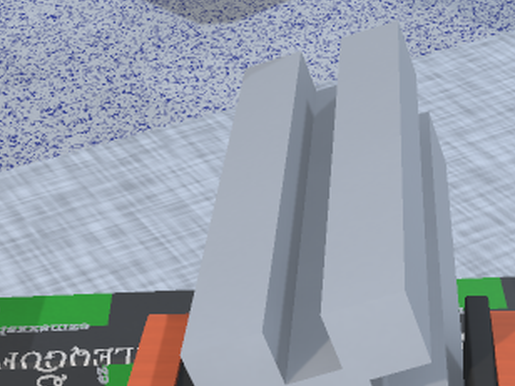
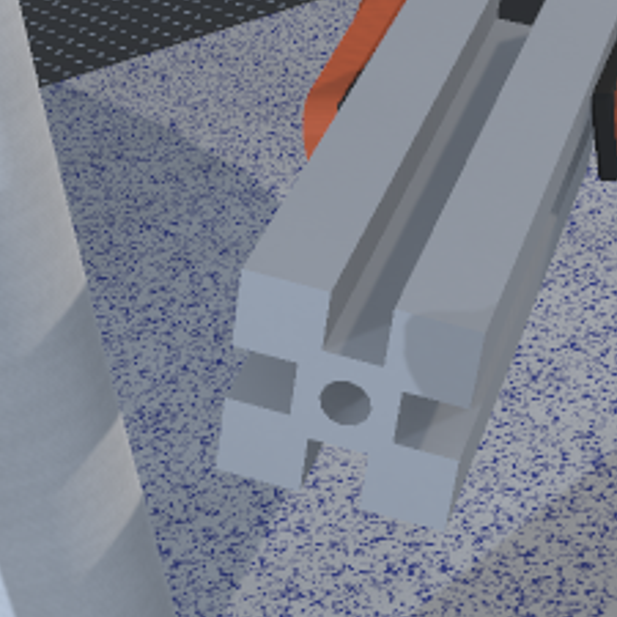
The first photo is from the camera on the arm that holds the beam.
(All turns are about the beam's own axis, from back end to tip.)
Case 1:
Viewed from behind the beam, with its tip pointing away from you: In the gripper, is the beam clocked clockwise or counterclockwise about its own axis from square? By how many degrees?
counterclockwise, 18°

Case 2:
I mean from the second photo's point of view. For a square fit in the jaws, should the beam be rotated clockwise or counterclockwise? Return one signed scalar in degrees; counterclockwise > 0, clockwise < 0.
18

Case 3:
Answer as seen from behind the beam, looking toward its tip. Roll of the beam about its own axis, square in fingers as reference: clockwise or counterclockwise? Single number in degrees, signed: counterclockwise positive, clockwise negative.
18
